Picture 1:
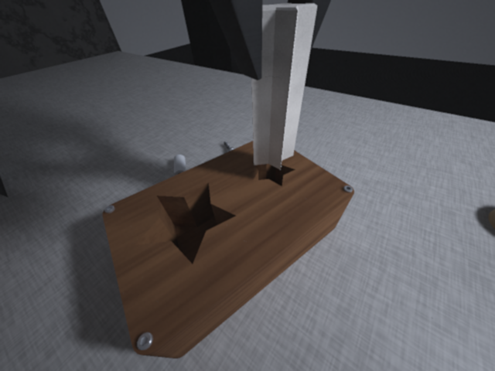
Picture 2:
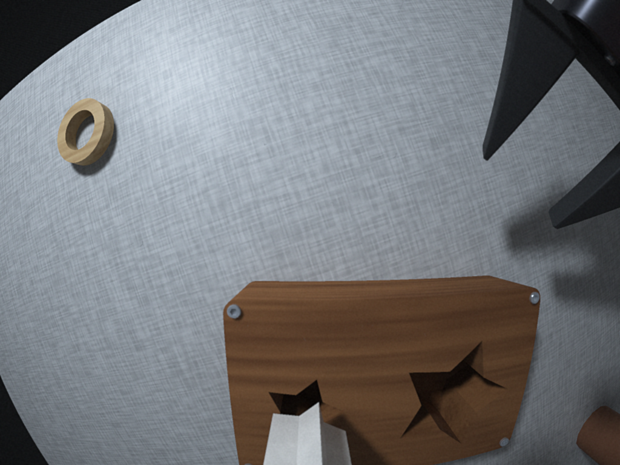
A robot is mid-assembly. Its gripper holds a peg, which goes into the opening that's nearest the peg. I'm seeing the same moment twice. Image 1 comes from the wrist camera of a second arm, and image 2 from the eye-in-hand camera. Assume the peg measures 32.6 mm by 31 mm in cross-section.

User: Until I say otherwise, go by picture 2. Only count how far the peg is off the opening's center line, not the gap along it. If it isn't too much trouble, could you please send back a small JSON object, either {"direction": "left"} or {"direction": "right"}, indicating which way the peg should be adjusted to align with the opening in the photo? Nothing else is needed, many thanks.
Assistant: {"direction": "left"}
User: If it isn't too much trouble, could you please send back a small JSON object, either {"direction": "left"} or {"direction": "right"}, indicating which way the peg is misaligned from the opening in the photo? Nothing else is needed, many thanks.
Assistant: {"direction": "right"}
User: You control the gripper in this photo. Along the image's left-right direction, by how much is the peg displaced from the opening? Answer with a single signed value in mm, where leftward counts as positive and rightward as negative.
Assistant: -1.4 mm
